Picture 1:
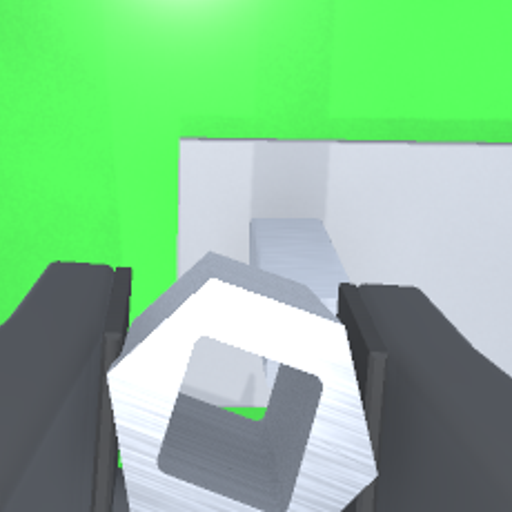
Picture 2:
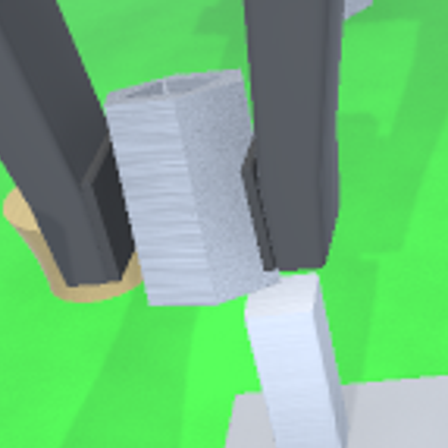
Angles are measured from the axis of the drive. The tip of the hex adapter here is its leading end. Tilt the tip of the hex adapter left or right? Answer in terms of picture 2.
Right
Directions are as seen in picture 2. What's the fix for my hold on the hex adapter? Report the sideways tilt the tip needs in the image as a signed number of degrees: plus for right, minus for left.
2.4°
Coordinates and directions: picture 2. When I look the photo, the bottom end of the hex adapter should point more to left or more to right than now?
right
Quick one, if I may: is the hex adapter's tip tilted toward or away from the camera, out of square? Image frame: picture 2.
Toward
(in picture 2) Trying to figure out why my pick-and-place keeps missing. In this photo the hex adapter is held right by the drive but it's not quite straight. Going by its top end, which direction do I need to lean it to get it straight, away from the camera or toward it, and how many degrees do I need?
Toward the camera, 14.8°
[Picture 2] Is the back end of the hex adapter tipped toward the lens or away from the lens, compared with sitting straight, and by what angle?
Away from the lens, 14.8°
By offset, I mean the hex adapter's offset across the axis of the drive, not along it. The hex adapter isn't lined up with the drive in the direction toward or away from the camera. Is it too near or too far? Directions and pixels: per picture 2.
Too far
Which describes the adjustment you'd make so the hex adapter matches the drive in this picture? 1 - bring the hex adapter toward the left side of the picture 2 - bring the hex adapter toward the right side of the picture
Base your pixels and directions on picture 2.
2
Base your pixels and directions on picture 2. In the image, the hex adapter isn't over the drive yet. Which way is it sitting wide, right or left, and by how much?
Left, 11.2 mm
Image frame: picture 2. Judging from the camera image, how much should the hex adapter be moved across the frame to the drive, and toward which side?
11.2 mm toward the right
